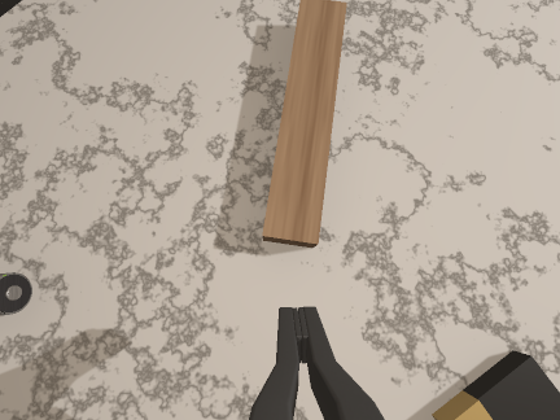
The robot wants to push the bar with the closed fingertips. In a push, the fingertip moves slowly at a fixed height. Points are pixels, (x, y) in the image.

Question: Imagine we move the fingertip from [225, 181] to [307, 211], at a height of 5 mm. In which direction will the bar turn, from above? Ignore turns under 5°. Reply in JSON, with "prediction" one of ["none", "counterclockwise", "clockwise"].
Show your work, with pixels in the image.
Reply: In the image, it goes mostly right.
The center of mass is at [306, 117]. Projected to the push's height, it's at [305, 122].
The push's line passes below the center of mass.
Pushing right, below the center of mass, turns it counterclockwise.
Answer: {"prediction": "counterclockwise"}
